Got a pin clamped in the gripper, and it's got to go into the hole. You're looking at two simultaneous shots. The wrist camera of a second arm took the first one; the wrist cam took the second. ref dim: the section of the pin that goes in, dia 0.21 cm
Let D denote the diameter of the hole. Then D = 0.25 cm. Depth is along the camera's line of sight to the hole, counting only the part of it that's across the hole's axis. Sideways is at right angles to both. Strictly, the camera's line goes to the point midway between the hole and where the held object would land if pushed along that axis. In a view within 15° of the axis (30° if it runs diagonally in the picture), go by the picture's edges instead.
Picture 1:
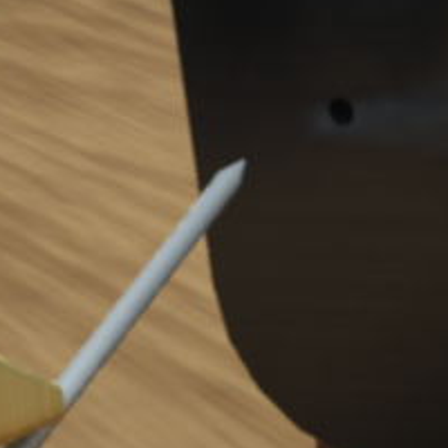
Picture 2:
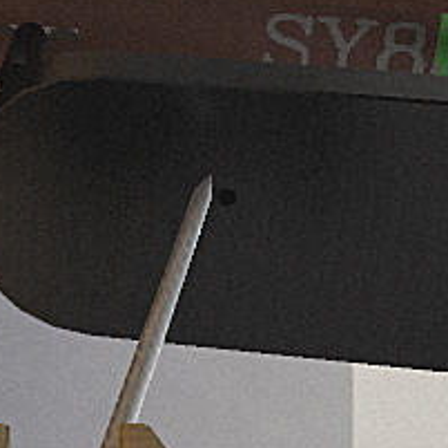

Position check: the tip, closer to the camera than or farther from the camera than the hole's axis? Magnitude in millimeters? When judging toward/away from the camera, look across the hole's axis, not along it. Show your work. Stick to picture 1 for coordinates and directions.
Picture 1: tip at (243, 161), hole at (341, 111)
Picture 2: tip at (209, 176), hole at (227, 197)
Let g be the gap along the axis, d the offset away from picture 1's camera, and s the offset downward in picture 1
s ≈ -0.2 mm
In picture 1 it looks 9.4 mm out along the axis: 0.54 g + 0.84 d = 9.4
In picture 2 it looks -2.5 mm out along the axis: 0.6 g - 0.77 d + 0.22 s = -2.5
Solving: g = 5.6 mm, d = 7.6 mm
=> 7.6 mm farther
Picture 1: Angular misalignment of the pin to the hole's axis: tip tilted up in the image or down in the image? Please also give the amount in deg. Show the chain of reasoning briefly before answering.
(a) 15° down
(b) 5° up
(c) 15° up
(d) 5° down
Tip at (243, 161)
30 mm back along its center line: (84, 366)
If it were straight, that would be at (34, 274)
The difference has a component of 105.4 px down in the image
At about 13.37 px/mm, that's 105.4 / 13.37 = 7.9 mm
Its rear end leans asin(7.9 / 30) = 15° that way, so its tip points up in the image
=> c
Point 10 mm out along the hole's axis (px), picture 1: (283, 143)
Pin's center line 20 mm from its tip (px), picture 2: (164, 304)
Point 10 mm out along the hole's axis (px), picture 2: (232, 252)
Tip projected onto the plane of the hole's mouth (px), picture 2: (207, 148)
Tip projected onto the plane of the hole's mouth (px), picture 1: (276, 144)
